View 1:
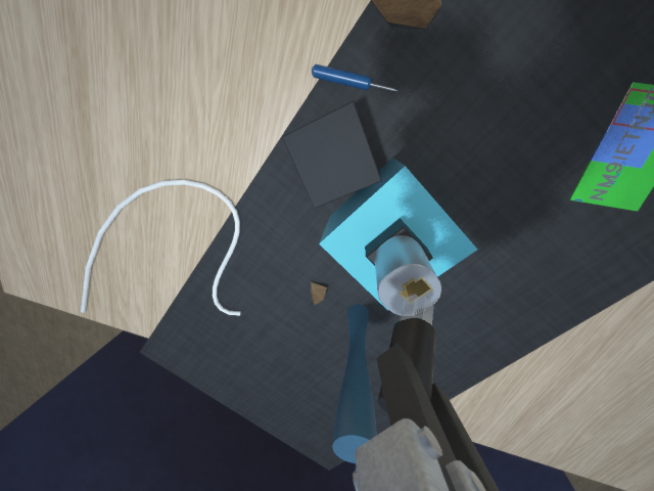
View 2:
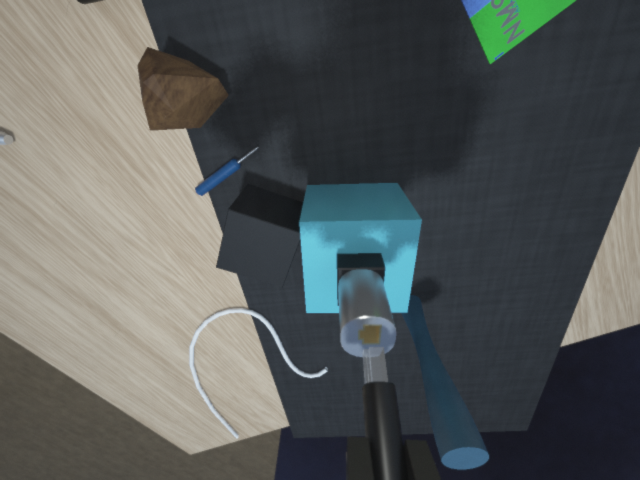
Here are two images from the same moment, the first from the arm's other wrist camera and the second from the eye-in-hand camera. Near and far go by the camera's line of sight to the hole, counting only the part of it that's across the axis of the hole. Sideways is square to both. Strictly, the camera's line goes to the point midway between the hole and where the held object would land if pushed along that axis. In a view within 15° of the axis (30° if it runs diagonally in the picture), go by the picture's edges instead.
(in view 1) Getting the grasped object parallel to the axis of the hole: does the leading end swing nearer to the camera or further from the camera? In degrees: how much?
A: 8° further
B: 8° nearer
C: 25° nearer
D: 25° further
A

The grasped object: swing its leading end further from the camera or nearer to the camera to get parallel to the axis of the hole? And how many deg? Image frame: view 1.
Further, 8°

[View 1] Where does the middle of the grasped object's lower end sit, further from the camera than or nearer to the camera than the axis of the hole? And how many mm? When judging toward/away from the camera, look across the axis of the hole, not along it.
0 mm

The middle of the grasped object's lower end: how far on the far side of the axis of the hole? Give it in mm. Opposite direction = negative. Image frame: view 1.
0

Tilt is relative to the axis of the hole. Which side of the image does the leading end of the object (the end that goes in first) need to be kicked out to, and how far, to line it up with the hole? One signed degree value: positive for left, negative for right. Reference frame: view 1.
19°
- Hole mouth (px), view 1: [415, 290]
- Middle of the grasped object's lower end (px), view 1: [418, 302]
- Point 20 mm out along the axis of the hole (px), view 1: [424, 316]
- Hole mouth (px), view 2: [371, 334]
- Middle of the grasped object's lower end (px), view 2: [374, 351]
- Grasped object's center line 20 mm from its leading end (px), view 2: [379, 398]
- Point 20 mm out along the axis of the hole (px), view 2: [377, 370]
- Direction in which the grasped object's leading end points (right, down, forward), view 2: [0.03, -0.76, 0.65]
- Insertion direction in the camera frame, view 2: [0.04, -0.49, 0.87]
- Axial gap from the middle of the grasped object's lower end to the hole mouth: 9 mm
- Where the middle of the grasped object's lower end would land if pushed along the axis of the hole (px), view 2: [372, 335]
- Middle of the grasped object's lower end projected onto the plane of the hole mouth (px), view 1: [414, 291]
